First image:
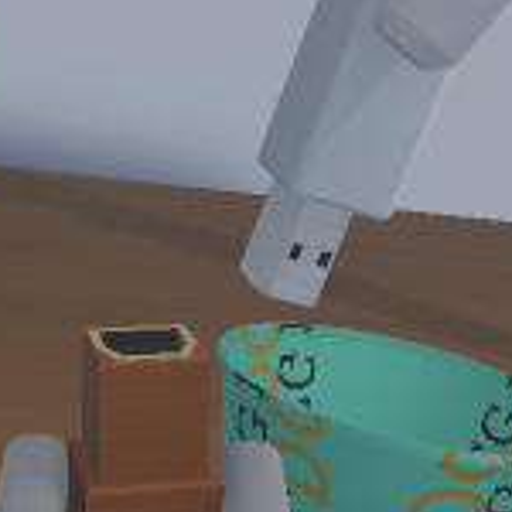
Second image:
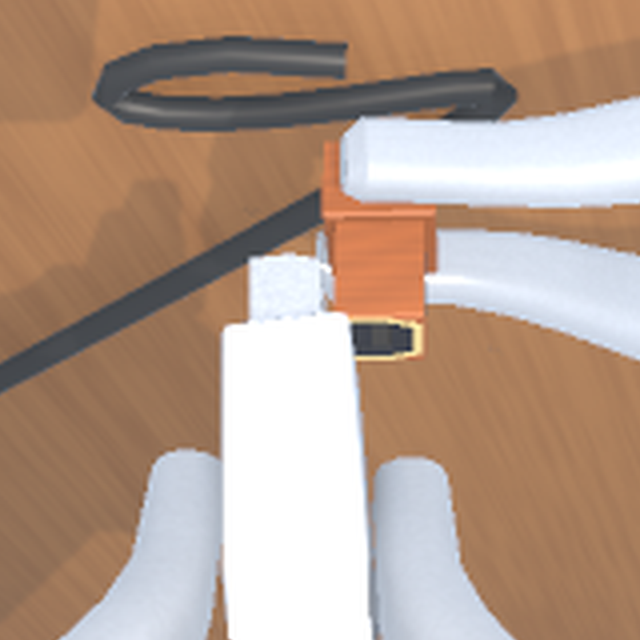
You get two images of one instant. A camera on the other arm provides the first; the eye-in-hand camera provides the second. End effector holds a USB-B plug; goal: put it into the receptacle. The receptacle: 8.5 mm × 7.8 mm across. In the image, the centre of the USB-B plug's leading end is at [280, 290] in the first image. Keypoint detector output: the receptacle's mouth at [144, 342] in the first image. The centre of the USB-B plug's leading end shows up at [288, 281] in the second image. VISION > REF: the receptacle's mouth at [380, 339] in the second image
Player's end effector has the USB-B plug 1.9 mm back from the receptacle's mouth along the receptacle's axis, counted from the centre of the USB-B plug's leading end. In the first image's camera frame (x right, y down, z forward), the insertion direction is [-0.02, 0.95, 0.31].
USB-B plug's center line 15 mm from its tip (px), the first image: [330, 165]
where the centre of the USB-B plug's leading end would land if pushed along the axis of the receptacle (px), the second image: [289, 265]
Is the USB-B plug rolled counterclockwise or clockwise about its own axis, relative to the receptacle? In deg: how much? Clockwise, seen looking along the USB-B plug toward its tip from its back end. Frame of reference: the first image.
2° counterclockwise
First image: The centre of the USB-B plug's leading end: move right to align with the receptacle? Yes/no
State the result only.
no
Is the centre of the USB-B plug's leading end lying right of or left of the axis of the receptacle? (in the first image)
right
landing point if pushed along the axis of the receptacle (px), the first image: [279, 307]
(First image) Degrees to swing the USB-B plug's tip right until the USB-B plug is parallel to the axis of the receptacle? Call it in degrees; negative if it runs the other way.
19
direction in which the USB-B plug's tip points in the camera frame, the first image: [-0.33, 0.89, 0.32]
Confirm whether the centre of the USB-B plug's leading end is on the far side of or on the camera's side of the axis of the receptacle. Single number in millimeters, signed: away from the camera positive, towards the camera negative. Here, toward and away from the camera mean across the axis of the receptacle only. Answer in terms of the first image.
13.4
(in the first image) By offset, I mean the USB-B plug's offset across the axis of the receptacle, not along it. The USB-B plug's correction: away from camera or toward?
Toward the camera.
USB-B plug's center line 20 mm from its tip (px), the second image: [294, 414]
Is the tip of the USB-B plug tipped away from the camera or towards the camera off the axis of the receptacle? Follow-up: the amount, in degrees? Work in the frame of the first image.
1° away
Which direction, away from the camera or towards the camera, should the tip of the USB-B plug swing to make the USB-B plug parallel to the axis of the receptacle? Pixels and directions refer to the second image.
towards
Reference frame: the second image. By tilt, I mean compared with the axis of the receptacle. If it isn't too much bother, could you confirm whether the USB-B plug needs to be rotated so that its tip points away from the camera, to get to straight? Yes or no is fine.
No
